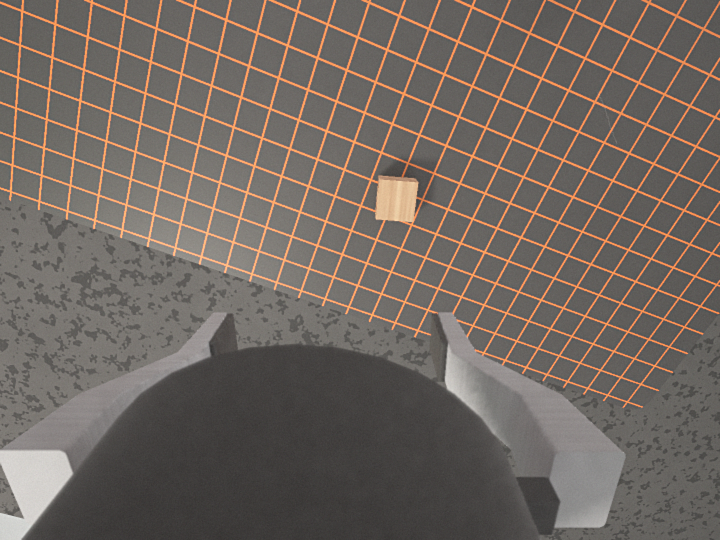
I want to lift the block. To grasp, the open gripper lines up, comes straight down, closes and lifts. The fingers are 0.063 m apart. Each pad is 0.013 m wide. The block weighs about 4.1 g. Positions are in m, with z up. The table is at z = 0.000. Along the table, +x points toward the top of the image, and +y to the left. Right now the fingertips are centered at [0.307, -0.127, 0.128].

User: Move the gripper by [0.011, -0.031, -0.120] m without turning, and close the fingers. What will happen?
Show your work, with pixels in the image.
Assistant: Open fingertips: [345, 211] and [453, 211]
Their height above the table: 0.008 m
Way in: clear.
The fingers overlap it by 0.006 m from their tips.
Width at the pads: 0.021 m
Once gripped, the pads press on it head-on.
Weight: about 4.1 g
Center of mass: [395, 198], 0.007 m horizontally from the middle of where it's gripped
The pads can hold that.
Answer: It's held firmly, and lifts cleanly.
